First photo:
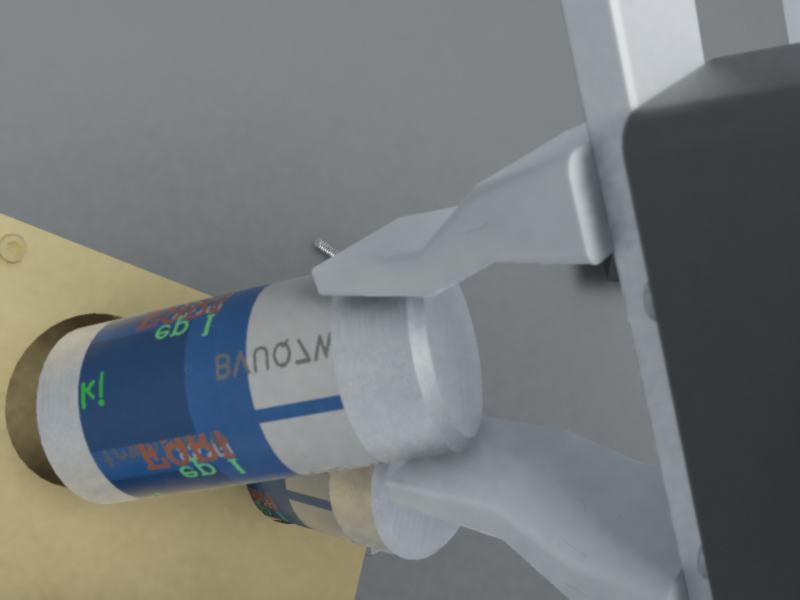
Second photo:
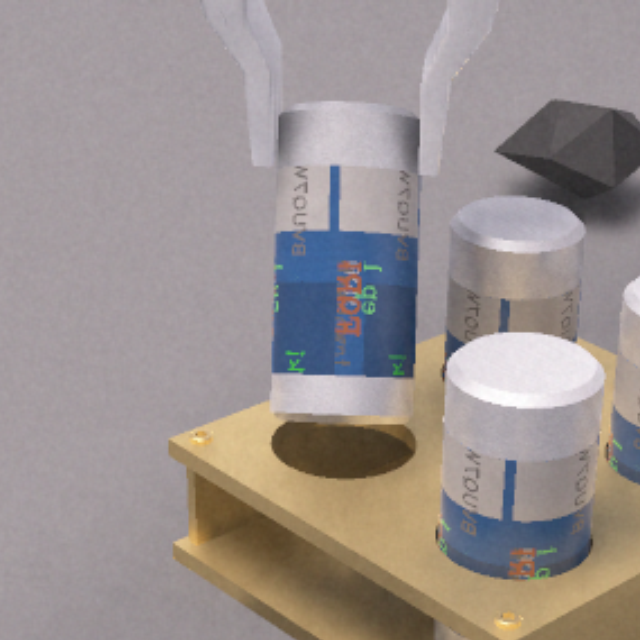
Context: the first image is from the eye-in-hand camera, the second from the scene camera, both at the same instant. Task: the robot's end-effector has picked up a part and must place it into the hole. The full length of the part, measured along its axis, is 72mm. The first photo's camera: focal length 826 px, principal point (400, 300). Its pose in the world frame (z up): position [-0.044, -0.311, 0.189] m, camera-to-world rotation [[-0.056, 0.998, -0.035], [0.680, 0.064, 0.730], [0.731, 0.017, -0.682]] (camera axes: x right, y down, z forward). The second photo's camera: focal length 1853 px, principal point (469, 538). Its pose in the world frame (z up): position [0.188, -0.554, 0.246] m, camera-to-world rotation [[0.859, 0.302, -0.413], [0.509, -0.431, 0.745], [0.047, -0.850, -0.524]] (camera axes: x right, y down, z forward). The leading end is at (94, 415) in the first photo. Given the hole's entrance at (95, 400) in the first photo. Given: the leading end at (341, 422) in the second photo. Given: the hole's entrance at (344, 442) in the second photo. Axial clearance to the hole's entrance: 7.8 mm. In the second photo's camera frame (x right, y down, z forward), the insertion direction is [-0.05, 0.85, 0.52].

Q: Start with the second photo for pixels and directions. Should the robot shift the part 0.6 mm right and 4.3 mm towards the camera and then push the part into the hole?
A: Not yet. That move goes the wrong way. Tilt the part's rear end 27° towards the camera, pivoting on its leading end. Shift the part 0.6 mm right and 4.3 mm away from the camera. Then push it straight in.
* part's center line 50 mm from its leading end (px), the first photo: (334, 369)
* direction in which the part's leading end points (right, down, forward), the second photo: [-0.04, 1.00, 0.08]
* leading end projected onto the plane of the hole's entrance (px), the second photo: (341, 451)
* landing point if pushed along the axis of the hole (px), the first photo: (75, 410)
